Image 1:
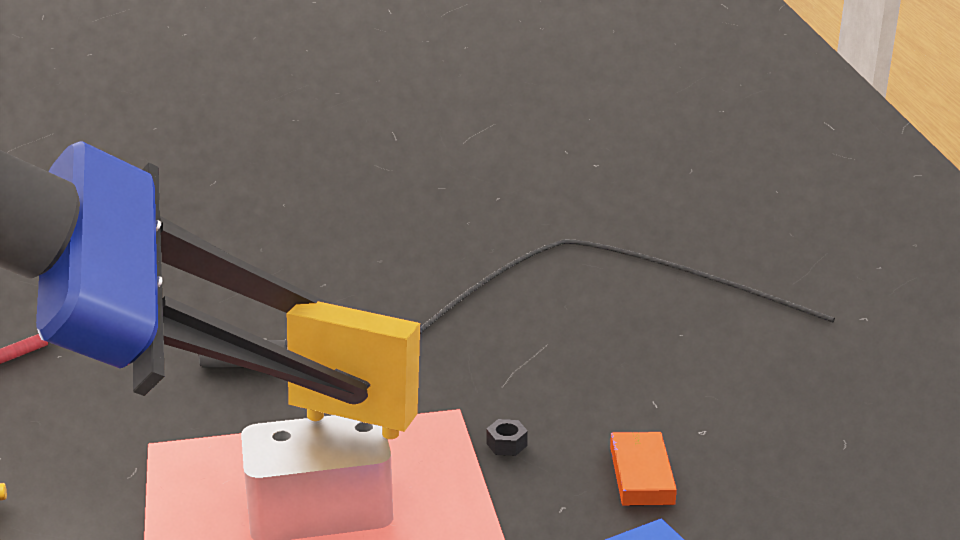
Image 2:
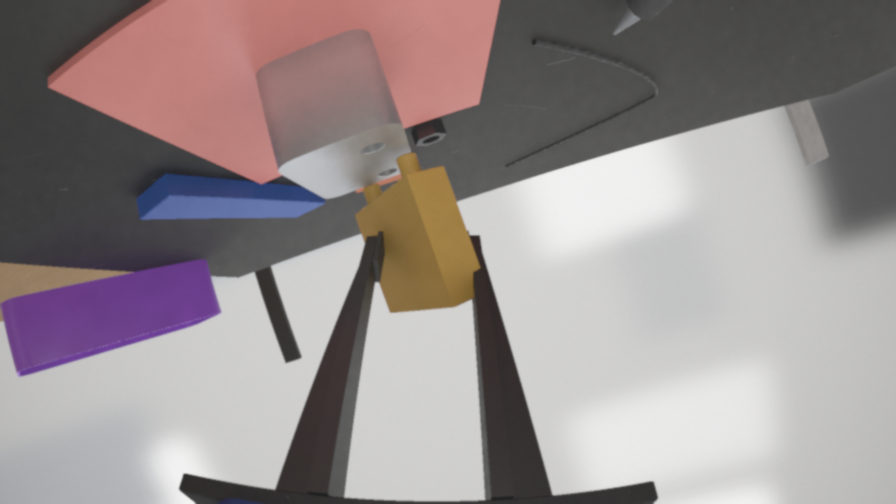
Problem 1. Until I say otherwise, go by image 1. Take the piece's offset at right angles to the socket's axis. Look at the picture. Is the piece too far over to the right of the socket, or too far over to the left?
right
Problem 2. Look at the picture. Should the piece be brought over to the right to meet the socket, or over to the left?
left
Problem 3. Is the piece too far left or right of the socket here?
right
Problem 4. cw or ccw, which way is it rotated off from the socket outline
cw
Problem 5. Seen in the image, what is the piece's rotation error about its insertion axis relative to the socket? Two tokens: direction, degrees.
clockwise 31
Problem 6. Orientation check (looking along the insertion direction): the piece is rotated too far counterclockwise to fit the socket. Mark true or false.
False
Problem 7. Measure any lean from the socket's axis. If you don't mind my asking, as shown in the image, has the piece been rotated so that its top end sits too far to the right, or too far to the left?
Its top end sits 3° too far to the right.
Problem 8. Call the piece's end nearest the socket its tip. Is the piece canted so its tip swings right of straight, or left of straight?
Left
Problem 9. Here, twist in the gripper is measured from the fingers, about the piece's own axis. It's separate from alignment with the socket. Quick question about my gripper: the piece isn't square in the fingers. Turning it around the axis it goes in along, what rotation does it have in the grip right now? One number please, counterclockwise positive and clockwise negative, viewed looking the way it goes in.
-32°
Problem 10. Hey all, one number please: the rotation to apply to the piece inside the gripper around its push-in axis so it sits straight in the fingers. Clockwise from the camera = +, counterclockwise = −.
-32°
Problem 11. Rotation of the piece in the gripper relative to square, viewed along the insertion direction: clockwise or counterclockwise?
Clockwise
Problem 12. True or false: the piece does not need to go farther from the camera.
True
